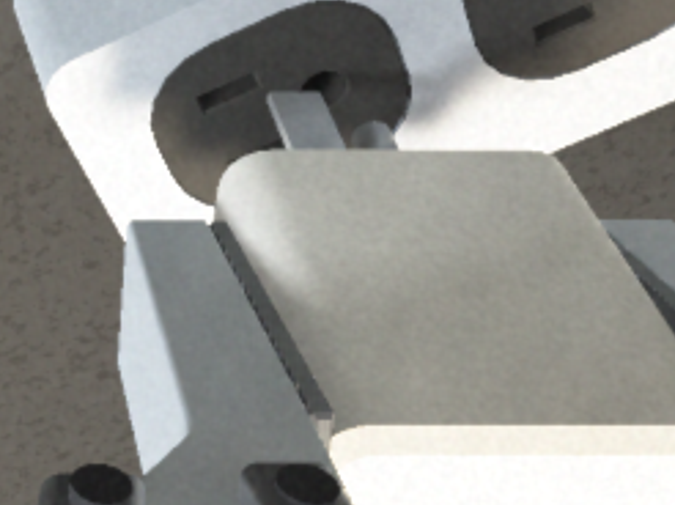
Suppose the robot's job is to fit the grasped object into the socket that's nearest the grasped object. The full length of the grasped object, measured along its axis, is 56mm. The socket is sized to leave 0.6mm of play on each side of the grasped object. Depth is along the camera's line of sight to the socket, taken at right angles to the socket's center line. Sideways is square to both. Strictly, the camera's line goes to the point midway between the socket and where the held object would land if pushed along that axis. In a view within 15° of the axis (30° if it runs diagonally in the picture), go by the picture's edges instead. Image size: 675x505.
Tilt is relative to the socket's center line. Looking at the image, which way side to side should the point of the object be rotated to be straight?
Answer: Left
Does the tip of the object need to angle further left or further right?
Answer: Further left
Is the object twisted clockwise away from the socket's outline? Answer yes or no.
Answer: Yes
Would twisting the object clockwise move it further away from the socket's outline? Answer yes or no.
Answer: Yes
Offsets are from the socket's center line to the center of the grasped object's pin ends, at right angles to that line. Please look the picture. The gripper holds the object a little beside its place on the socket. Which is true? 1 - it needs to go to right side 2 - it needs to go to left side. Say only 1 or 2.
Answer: 2
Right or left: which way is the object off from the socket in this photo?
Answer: It's off to the right.
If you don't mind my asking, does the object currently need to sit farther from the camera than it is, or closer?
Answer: closer
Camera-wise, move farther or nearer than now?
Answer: Nearer
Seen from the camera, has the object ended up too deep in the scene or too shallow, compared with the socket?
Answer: Too deep
